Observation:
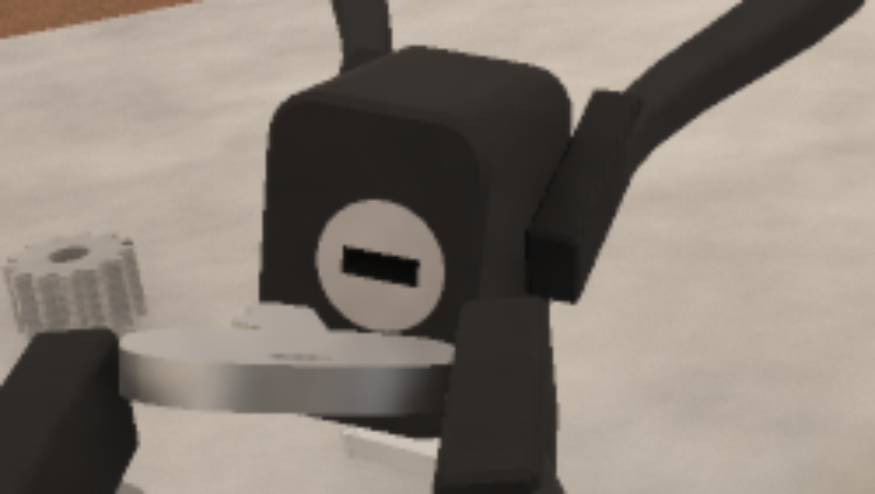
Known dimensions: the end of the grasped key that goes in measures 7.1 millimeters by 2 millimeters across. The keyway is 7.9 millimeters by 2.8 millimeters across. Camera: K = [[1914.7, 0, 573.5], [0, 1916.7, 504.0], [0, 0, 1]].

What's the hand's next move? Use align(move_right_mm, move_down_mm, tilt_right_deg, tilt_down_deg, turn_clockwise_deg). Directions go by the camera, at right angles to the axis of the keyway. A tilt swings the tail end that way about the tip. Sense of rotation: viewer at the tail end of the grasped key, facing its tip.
align(2.1, 1.1, -26, 10, 5)
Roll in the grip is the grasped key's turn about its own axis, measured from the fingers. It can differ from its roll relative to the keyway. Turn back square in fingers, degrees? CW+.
-7.2°
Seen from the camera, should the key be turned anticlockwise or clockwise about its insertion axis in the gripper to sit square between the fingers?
Anticlockwise
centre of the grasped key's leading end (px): (268, 315)
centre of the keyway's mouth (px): (380, 266)
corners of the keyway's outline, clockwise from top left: (343, 245), (419, 260), (417, 288), (341, 273)
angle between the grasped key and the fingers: 20.2 deg
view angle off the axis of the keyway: 24.9 deg
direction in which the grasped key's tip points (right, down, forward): [-0.20, -0.19, 0.96]
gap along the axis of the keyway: 22 mm
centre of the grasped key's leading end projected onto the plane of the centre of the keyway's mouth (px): (359, 253)
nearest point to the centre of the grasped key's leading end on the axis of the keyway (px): (291, 329)
